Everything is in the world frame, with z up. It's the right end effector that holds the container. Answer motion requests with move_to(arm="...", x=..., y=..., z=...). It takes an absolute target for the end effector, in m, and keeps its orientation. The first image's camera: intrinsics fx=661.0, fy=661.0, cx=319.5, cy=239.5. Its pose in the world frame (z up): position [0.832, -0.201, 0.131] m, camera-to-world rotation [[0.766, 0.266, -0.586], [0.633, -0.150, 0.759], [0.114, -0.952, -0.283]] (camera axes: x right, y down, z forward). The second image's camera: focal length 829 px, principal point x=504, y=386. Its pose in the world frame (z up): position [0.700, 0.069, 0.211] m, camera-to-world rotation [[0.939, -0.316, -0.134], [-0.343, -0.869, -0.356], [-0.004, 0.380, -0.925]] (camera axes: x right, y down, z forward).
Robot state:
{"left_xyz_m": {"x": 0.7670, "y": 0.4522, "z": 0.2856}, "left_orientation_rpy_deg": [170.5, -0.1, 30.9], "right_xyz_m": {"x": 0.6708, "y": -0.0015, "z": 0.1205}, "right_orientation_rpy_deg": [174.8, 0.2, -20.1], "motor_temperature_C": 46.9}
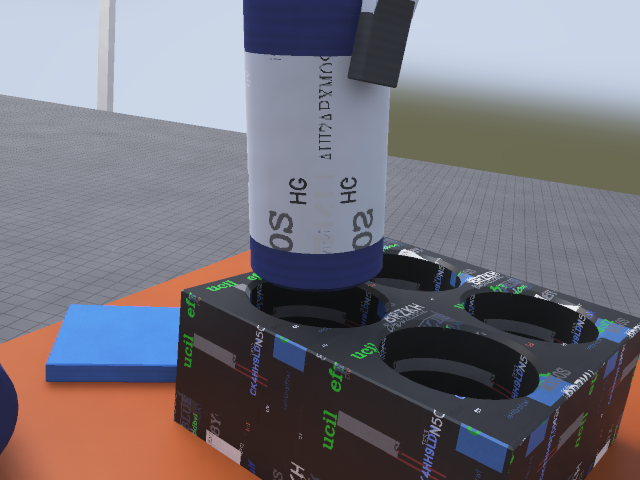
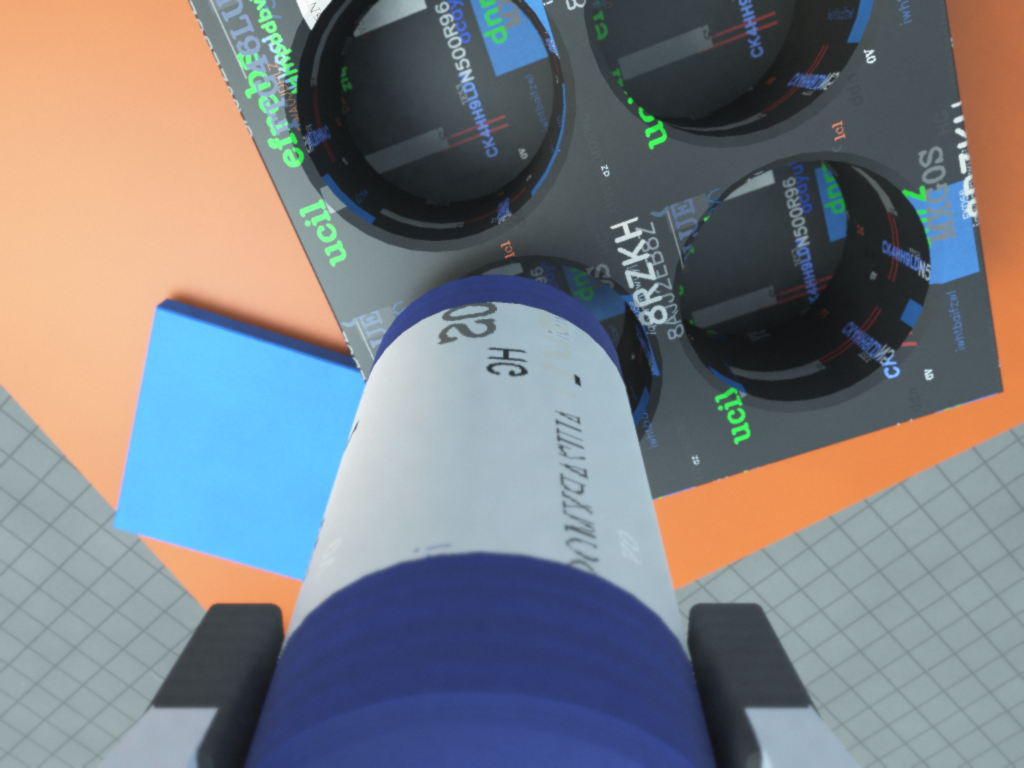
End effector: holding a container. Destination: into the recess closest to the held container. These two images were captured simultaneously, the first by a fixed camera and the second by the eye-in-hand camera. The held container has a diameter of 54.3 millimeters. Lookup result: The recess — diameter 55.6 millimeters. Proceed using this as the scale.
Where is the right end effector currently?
{"x": 0.6708, "y": -0.0015, "z": 0.1205}
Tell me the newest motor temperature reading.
46.9 C
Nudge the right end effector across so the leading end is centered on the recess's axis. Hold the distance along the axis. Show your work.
Now at {"x": 0.6708, "y": -0.0015, "z": 0.1205}
Move by {"x": 0.0070, "y": -0.0054, "z": 0.0000}
x: 0.6708 + 0.0070 = 0.6778
y: -0.0015 - 0.0054 = -0.0069
z: 0.1205 + 0.0000 = 0.1205
=> move_to(arm="right", x=0.6778, y=-0.0069, z=0.1205)
